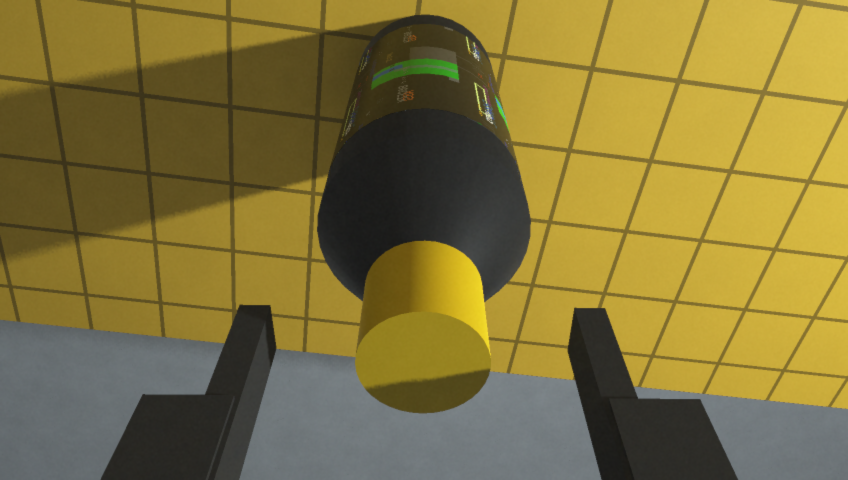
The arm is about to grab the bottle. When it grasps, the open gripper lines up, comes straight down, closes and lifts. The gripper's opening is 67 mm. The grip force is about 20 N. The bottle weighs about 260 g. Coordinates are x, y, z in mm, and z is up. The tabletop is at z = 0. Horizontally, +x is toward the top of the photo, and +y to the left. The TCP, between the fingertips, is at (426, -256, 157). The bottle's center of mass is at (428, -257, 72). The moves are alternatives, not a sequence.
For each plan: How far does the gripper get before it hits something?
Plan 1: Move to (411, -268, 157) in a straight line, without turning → All the way
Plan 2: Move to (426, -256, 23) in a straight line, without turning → About 43 mm
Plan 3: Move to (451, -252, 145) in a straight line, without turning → All the way
